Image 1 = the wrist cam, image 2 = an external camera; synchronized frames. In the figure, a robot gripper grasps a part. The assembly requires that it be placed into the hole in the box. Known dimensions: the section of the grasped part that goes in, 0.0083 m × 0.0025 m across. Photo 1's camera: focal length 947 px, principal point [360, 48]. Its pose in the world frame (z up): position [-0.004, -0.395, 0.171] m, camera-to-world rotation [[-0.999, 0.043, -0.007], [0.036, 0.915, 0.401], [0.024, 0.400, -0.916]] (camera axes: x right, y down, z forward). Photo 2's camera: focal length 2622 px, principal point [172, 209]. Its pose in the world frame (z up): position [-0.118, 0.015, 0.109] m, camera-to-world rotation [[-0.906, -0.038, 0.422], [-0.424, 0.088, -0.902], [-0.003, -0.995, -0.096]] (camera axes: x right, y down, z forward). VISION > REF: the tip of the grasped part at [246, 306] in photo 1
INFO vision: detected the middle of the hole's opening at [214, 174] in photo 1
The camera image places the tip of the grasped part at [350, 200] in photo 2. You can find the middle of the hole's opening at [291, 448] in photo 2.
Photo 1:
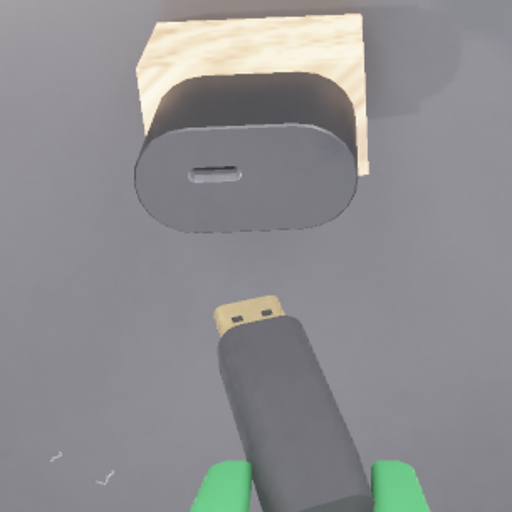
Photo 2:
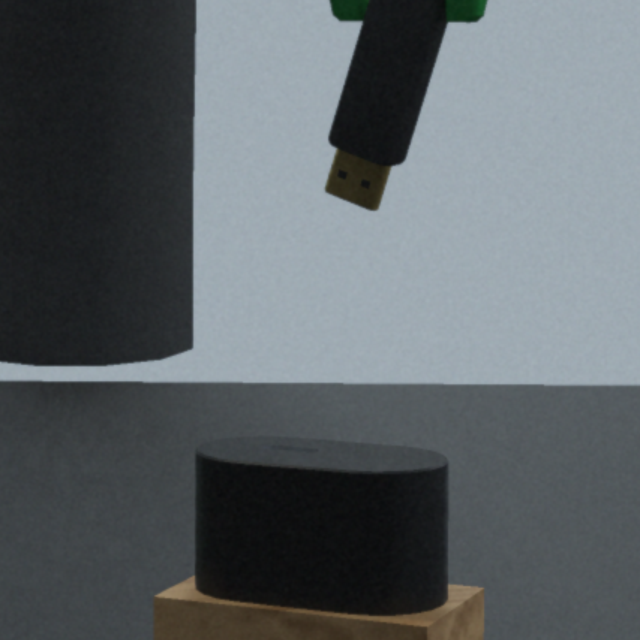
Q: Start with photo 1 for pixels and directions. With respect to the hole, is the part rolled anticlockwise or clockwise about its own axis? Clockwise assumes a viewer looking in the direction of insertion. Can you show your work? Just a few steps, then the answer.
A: Across its leading end, its midline runs from [213, 313] to [277, 300]
Matched to the hole, that would run from [213, 315] to [277, 298]
So it's rolled about 3° clockwise
So: clockwise
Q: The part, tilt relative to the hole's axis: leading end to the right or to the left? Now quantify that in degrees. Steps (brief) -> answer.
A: Leading end at [246, 306]
30 mm back along its center line: [317, 501]
If it were straight, that would be at [218, 509]
The difference has a component of 97.2 px to the right
At about 10.27 px/mm, that's 97.2 / 10.27 = 9.5 mm
Its rear end leans asin(9.5 / 30) = 18° that way, so its leading end points to the left
So: left, 18 degrees
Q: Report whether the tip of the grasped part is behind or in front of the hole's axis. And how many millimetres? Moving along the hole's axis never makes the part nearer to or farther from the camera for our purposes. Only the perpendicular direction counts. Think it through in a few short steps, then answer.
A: Photo 1: leading end at [246, 306], hole at [214, 174]
Photo 2: leading end at [350, 200], hole at [291, 448]
Let g be the gap along the axis, d the offset away from photo 1's camera, and s the offset to the right in photo 1
s ≈ 7.6 mm
In photo 1 it looks 15.2 mm out along the axis: 0.53 g + 0.85 d - 0.04 s = 15.2
In photo 2 it looks 33.8 mm out along the axis: 0.98 g - 0.15 d - 0.11 s = 33.8
Solving: g = 34.8 mm, d = -3.5 mm
So: in front, 3.5 mm
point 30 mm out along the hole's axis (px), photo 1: [187, 294]
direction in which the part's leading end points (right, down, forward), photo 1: [-0.34, -0.40, 0.85]
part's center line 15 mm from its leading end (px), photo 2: [382, 97]
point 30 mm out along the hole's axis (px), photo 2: [291, 233]
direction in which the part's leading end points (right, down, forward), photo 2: [-0.26, 0.93, 0.26]
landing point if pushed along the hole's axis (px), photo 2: [349, 451]
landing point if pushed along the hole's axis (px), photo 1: [265, 164]
